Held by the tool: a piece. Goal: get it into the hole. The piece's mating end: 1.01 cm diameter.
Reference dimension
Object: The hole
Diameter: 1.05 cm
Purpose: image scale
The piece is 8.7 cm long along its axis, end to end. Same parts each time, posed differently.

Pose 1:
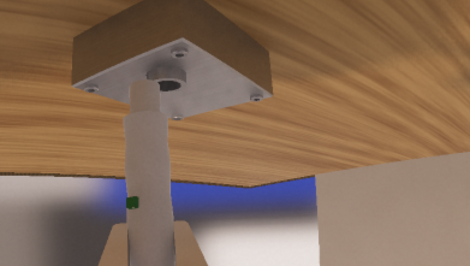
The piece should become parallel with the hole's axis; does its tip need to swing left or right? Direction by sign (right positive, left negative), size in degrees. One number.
1
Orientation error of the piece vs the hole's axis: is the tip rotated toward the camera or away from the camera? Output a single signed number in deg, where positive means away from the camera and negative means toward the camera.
1
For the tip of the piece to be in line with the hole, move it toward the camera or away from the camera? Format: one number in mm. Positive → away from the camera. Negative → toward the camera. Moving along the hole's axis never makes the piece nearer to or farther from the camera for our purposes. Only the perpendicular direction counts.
11.7

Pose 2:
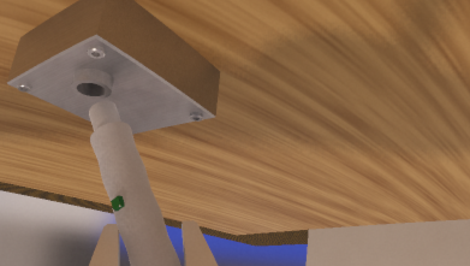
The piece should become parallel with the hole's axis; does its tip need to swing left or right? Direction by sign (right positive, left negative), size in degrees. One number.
22
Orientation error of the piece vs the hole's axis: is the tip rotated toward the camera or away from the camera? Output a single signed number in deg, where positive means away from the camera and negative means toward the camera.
17
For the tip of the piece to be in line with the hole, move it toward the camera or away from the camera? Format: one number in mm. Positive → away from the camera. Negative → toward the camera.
-5.1

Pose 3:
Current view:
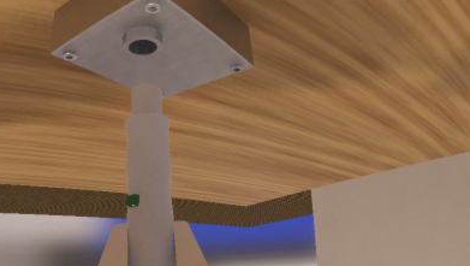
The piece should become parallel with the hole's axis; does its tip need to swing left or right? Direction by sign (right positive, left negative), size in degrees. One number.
0
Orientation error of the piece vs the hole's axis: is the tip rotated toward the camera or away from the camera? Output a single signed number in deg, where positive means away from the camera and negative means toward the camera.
0
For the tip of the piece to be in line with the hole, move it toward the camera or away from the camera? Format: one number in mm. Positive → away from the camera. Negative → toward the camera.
2.1

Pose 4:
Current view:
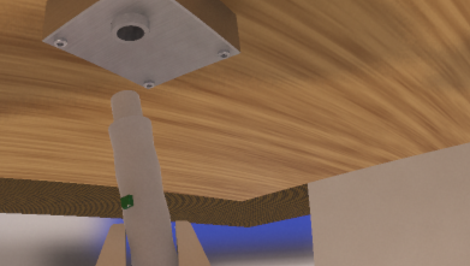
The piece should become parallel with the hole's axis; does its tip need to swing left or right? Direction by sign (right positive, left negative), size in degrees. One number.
8
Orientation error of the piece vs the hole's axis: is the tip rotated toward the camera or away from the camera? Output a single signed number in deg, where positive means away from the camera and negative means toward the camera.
6
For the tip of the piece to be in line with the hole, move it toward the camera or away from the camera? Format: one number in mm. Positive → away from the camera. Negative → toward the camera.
-0.4

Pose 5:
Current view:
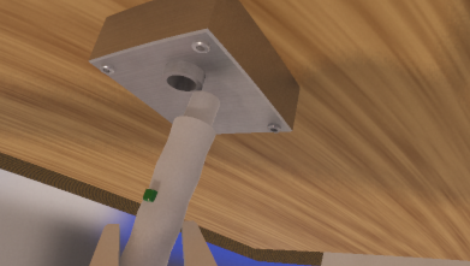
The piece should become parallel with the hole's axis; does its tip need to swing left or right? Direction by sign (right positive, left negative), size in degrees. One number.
-6
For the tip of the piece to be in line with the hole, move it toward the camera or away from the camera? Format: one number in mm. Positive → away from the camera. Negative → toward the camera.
-1.5

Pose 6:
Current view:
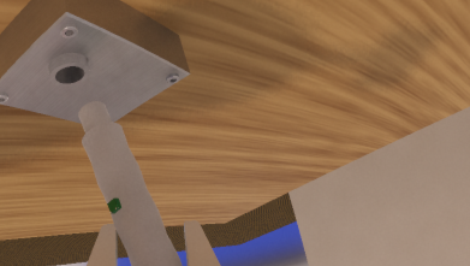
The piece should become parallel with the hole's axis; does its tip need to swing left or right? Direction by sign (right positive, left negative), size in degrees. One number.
10
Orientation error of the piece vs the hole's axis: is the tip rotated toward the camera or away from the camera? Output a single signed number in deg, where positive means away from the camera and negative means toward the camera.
5
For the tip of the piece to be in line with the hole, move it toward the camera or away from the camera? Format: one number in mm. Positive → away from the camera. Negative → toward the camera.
-6.9

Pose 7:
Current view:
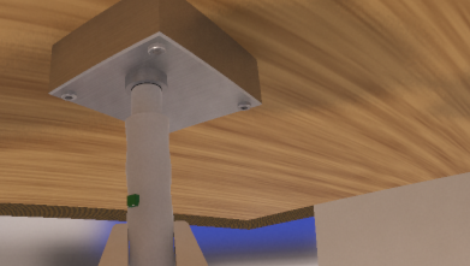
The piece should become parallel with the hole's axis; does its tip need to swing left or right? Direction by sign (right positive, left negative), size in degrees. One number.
0
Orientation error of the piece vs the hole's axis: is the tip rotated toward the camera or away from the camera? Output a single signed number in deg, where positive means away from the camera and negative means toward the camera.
0
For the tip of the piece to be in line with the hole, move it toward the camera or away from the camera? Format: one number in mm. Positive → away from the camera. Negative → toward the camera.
0.0
